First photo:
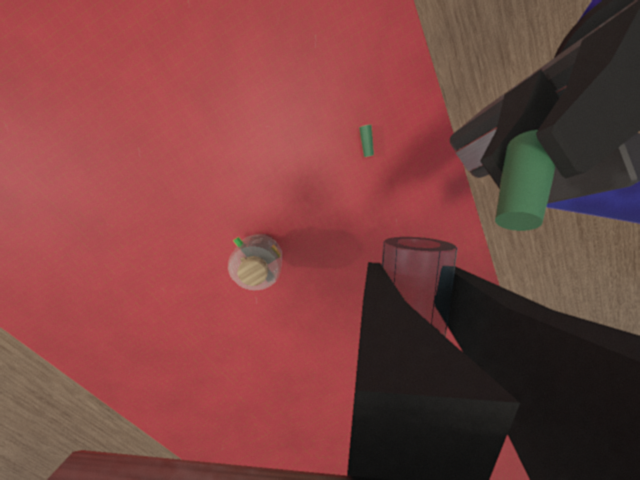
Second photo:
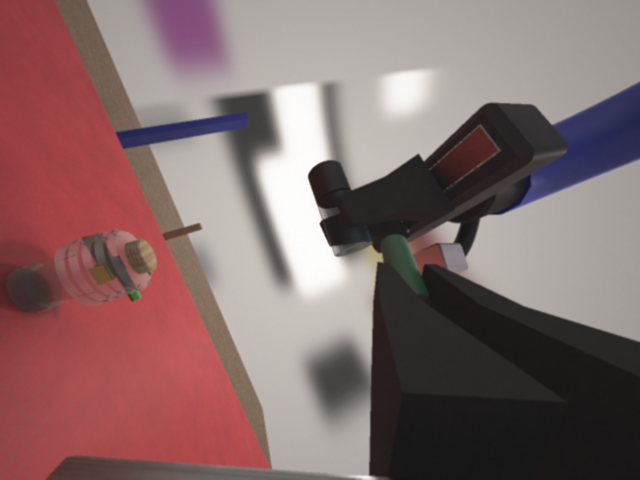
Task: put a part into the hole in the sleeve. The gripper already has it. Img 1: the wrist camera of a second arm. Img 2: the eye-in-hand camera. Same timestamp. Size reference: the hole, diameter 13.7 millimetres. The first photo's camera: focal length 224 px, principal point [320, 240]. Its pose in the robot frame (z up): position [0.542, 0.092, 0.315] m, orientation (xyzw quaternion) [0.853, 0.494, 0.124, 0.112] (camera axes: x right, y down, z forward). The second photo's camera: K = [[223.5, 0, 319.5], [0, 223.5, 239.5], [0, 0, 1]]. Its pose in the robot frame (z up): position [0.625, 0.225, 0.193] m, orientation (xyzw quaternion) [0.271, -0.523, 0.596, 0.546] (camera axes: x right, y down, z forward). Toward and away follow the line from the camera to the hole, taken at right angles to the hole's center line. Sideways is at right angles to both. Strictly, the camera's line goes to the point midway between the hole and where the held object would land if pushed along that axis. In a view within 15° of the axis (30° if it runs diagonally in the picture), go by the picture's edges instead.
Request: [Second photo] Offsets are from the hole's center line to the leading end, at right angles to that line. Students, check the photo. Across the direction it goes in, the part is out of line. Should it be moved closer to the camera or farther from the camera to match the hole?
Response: Farther
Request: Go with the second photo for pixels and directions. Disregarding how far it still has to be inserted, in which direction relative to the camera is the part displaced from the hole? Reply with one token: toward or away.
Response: toward
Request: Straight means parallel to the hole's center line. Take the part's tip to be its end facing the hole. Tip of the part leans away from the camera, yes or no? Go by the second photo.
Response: Yes
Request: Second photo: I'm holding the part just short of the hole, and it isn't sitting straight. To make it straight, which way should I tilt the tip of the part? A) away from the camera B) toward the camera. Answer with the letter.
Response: B
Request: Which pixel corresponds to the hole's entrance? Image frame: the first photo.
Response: [418, 242]
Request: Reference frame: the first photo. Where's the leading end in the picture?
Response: [517, 221]
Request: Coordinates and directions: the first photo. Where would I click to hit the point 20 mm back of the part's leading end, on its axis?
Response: [527, 171]
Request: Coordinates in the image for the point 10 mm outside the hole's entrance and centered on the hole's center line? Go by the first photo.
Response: [421, 213]
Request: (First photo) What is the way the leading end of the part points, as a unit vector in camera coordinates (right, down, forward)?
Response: [-0.40, 0.87, -0.27]
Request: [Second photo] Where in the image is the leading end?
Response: [393, 243]
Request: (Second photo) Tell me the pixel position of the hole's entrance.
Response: [353, 249]
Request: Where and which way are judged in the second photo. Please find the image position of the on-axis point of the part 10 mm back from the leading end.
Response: [398, 259]
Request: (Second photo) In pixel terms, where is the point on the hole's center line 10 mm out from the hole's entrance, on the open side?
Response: [359, 266]
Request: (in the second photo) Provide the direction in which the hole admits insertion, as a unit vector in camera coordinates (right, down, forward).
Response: [-0.31, -0.91, 0.27]
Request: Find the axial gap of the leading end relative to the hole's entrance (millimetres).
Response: 7.7
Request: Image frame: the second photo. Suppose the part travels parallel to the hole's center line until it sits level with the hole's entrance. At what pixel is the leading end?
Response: [386, 228]
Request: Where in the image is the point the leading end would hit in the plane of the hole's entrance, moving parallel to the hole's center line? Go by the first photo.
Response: [513, 245]
